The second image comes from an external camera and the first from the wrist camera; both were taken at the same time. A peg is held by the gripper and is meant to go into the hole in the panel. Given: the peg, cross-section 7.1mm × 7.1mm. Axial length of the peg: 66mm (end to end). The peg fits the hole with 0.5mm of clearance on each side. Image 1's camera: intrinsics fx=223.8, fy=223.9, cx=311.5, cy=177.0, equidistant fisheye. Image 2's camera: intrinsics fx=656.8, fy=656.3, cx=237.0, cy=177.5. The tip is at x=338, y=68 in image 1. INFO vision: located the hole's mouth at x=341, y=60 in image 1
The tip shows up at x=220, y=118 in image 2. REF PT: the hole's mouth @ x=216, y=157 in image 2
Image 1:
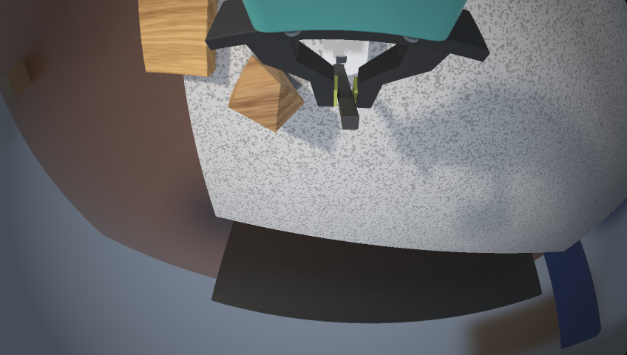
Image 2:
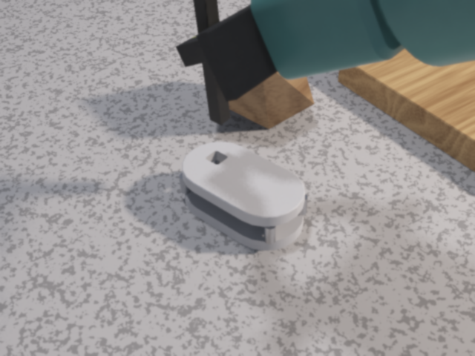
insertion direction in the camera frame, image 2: [0.02, 0.75, 0.66]
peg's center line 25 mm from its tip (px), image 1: x=341, y=83
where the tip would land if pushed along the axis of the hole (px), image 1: x=338, y=58
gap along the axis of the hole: 21.8 mm
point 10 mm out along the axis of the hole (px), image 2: x=215, y=140
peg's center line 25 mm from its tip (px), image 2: x=214, y=72
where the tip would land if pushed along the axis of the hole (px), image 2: x=221, y=155

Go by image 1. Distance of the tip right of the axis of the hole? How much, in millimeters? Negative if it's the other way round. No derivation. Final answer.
-2.5

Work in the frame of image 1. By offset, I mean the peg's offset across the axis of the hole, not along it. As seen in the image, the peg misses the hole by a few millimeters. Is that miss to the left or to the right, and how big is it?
To the left, 2.5 mm
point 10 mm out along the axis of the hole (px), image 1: x=341, y=64
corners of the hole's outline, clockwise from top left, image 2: x=204, y=158, x=216, y=150, x=228, y=156, x=217, y=165

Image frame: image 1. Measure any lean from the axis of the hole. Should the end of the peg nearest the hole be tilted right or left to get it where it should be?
right
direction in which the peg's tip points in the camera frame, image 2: [0.08, 0.71, 0.70]
